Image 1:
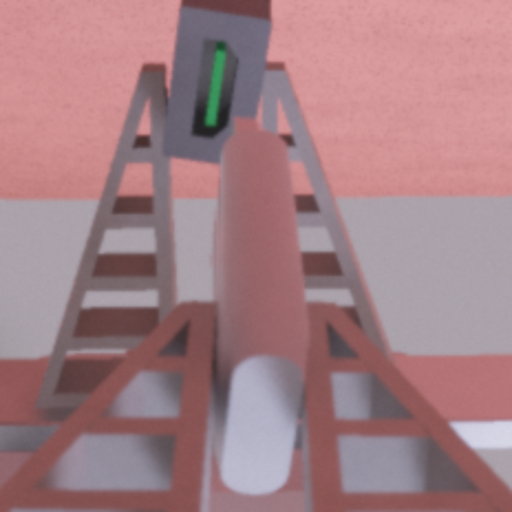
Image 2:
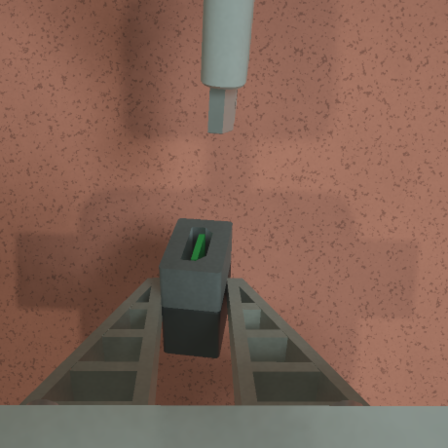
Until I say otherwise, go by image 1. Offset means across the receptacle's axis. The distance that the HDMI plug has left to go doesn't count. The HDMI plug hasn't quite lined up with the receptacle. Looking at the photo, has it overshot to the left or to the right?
It has overshot to the right.
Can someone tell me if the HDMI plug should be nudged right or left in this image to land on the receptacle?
It should be nudged left.
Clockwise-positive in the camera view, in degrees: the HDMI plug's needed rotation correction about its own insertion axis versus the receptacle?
3°
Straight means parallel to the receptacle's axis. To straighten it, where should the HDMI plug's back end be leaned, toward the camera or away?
It should be leaned toward the camera.
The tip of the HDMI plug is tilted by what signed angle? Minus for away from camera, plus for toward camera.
+4°
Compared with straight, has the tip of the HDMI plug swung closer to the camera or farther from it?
closer
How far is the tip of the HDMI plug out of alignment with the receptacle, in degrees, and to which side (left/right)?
3 degrees, left
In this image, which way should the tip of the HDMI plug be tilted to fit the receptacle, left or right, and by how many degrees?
Right, 3 degrees
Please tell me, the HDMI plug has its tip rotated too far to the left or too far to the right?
Too far to the left.
